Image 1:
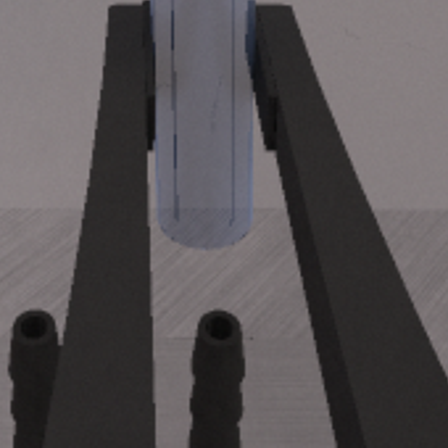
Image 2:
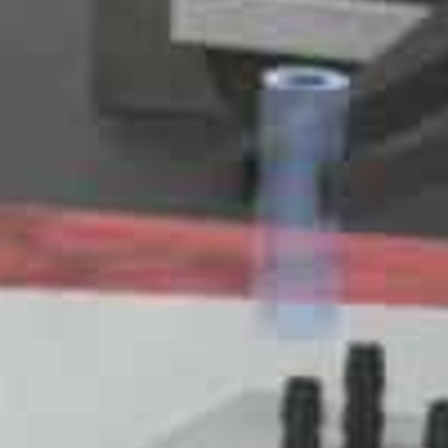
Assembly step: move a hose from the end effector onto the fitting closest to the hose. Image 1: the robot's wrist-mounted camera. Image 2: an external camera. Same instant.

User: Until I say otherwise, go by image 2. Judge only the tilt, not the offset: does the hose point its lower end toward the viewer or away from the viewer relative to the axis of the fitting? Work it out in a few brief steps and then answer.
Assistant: If it were straight, the hose would be seen about 75° from end-on
It's seen about 73° from end-on
Its upper end leans 75 - 73 = 2° toward the viewer, so its lower end points away from the viewer
Final answer: away
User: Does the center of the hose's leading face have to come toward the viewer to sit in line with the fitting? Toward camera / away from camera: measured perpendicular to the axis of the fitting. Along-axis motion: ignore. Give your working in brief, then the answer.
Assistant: Image 2: lower end at [293, 328], fitting at [303, 381]
Image 1: lower end at [204, 216], fitting at [219, 327]
Let g be the gap along the axis, d the offset away from image 2's camera, and s the offset to the right in image 2
s ≈ -1.5 mm
In image 2 it looks 7.2 mm out along the axis: 0.96 g + 0.27 d = 7.2
In image 1 it looks 11.5 mm out along the axis: 0.67 g - 0.64 d - 0.38 s = 11.5
Solving: g = 9.5 mm, d = -7.1 mm
Final answer: no
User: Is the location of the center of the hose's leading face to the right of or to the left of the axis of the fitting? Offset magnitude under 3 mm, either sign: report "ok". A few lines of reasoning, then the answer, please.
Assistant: Lower end at [293, 328], fitting at [303, 381]
Gap along the axis ≈ 9.5 mm
Pushed straight on, it lands at [291, 395]
Its miss has a component of 11.2 px to the left
Scale that way ≈ 7.3 px/mm
Offset = 11.2 / 7.3 = 1.5 mm
Final answer: ok
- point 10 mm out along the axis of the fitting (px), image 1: [222, 259]
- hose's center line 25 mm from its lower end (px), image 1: [202, 31]
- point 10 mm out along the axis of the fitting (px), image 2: [305, 312]
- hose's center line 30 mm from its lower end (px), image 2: [303, 117]
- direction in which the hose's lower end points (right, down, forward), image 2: [-0.01, 0.97, 0.24]
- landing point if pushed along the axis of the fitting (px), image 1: [202, 278]
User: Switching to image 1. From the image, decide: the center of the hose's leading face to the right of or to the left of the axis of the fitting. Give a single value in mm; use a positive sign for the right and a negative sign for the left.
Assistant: -2.3
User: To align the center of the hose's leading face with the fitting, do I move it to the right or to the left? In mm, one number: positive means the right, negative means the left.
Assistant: 2.3
